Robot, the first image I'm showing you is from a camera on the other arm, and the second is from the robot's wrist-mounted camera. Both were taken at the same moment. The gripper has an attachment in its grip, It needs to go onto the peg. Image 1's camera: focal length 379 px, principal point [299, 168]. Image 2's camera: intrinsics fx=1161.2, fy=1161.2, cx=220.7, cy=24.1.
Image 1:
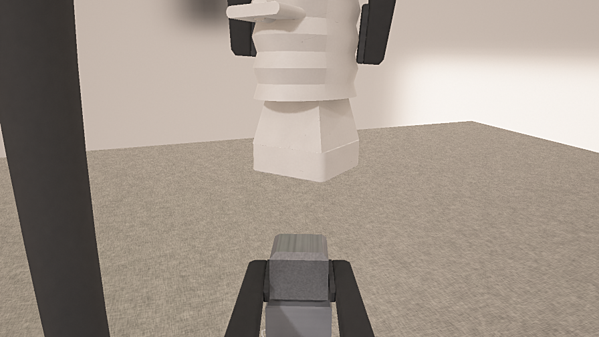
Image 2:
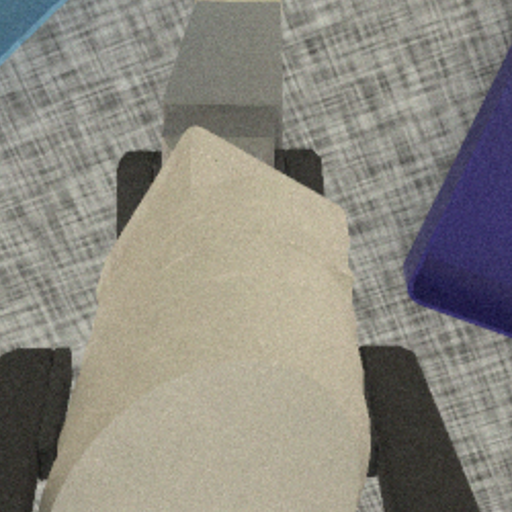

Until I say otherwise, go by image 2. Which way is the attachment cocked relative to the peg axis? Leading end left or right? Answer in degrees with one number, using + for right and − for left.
0
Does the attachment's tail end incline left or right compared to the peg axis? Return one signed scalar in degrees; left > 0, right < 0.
0
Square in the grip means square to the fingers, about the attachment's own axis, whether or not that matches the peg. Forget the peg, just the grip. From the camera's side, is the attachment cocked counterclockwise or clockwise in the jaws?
clockwise
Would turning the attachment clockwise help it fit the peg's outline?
No.
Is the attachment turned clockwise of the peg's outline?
Yes.
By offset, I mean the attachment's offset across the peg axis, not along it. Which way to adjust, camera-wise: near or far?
Far.
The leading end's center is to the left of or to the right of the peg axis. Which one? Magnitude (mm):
2 mm right
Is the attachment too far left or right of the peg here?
right
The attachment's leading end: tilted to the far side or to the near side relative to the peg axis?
near side
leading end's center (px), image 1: [307, 167]
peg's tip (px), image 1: [299, 242]
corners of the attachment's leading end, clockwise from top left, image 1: [251, 170], [295, 155], [359, 164], [322, 183]
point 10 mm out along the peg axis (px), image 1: [300, 216]
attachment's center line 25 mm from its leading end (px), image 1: [308, 96]
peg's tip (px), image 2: [217, 194]
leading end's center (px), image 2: [224, 239]
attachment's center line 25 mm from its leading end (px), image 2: [216, 321]
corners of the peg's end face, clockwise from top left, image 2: [171, 150], [263, 152], [262, 238], [172, 236]
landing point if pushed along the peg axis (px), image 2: [231, 177]
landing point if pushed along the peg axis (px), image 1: [306, 239]
